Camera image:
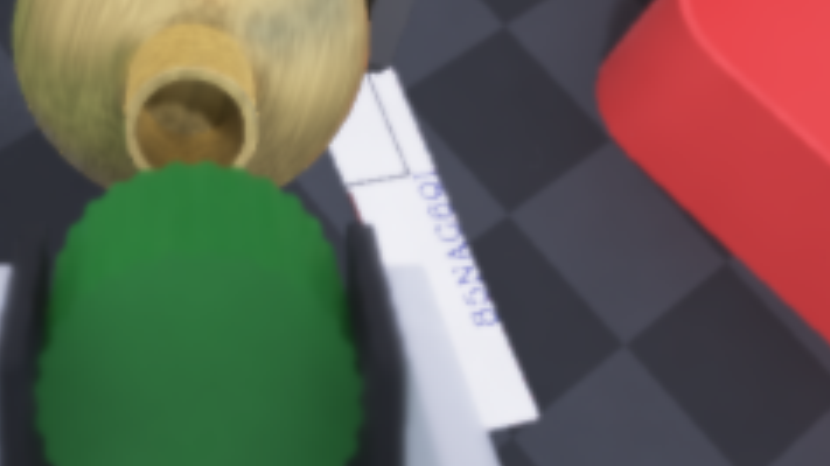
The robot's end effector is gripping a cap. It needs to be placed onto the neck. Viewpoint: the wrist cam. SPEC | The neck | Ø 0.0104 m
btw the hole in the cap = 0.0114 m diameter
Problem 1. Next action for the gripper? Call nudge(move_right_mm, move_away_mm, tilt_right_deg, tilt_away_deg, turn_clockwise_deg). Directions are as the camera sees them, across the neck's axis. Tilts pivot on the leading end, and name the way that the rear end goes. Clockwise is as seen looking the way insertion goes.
nudge(-0.3, 0.0, 0, 0, 0)

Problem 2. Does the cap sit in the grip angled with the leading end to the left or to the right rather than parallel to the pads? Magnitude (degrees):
0°

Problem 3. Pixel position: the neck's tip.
(190, 131)

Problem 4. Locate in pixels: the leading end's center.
(196, 296)

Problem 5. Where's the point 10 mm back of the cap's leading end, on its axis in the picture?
(197, 376)

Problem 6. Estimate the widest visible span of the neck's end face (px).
135 px

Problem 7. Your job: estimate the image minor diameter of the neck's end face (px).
127 px

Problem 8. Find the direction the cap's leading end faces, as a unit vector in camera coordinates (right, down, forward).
[0.05, -0.25, 0.97]

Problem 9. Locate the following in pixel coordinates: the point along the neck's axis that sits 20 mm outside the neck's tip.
(190, 233)

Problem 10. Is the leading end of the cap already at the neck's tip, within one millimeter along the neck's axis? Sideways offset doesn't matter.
No

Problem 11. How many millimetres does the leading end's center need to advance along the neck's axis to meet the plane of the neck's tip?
29.6 mm

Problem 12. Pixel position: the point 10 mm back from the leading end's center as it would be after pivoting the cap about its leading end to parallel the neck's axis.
(197, 376)

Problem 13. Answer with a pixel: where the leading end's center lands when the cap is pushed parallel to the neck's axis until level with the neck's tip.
(194, 131)
